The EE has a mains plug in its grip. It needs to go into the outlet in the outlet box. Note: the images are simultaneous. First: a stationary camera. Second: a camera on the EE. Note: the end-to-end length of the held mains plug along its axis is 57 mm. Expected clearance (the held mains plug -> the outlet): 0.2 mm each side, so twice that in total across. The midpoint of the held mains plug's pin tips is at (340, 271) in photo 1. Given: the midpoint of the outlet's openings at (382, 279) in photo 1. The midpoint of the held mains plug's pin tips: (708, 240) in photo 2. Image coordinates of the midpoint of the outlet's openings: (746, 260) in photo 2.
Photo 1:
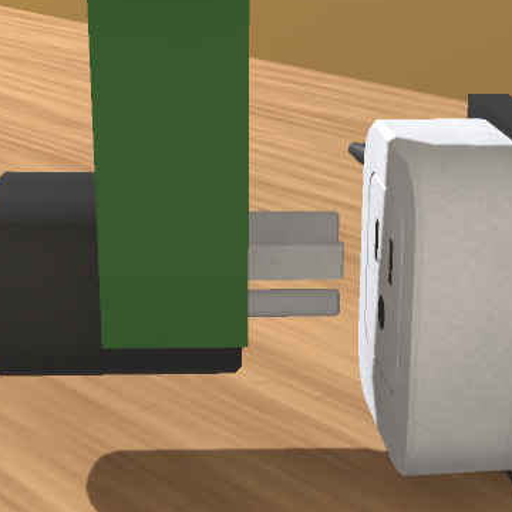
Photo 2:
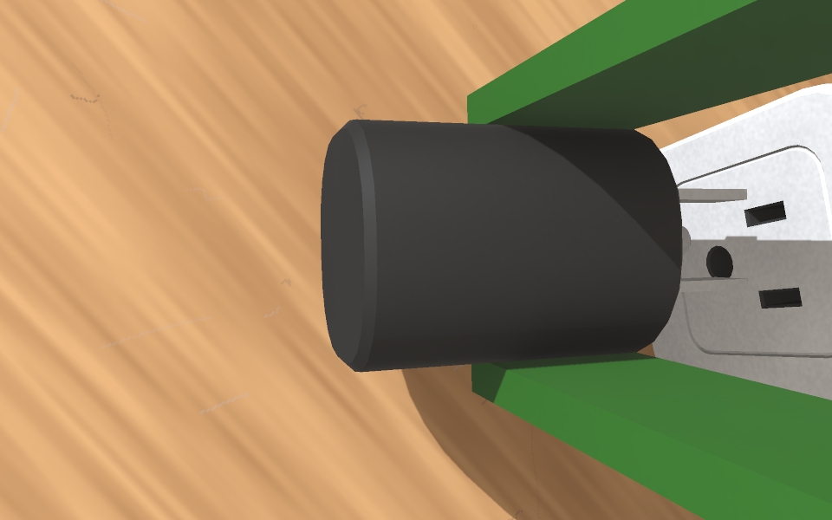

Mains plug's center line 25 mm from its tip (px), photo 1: (193, 272)
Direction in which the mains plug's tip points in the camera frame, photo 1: [0.99, 0.00, 0.11]
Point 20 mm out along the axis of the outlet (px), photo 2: (637, 275)
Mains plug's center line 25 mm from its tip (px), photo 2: (562, 242)
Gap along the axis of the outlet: 6.7 mm
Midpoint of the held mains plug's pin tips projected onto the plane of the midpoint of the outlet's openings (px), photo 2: (743, 235)
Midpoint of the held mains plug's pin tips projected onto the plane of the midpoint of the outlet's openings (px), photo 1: (378, 270)
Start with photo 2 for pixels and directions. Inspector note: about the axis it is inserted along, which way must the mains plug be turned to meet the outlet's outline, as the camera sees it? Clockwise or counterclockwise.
counterclockwise
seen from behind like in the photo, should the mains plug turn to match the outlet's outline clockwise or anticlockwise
anticlockwise
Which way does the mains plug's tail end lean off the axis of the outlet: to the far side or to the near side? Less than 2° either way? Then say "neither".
neither
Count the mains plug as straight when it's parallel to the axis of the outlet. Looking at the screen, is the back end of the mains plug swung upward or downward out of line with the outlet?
upward
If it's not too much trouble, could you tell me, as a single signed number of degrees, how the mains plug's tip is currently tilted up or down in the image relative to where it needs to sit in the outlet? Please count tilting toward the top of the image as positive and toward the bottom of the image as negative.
-5°
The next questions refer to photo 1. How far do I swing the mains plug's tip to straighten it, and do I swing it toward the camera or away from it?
5°, away from the camera
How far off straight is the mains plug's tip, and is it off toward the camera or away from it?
5°, toward the camera
